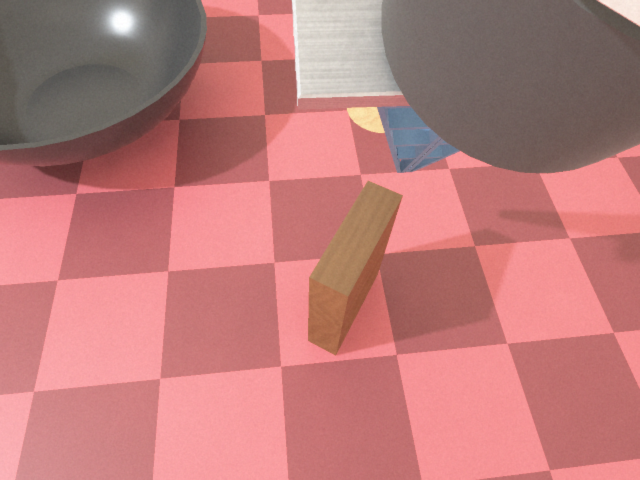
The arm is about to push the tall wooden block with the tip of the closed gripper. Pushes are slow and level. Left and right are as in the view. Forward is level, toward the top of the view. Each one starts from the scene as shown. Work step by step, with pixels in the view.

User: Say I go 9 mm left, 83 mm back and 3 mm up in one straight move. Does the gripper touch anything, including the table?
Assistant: Path of the gripper's tip: [404, 167] to [402, 378]
Height above the table: 61 mm to 63 mm
After 12 mm, a finger hits the tall wooden block at [396, 193].
Answer: Yes.

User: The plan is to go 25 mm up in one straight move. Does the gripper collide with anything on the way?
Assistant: Path of the gripper's tip: [404, 167] to [418, 119]
Height above the table: 61 mm to 86 mm
Nothing is in the way.
Answer: No

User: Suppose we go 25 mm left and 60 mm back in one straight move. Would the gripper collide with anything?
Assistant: Path of the gripper's tip: [404, 167] to [346, 308]
Height above the table: 61 mm to 61 mm
After 10 mm, a finger hits the tall wooden block at [387, 188].
Answer: Yes.
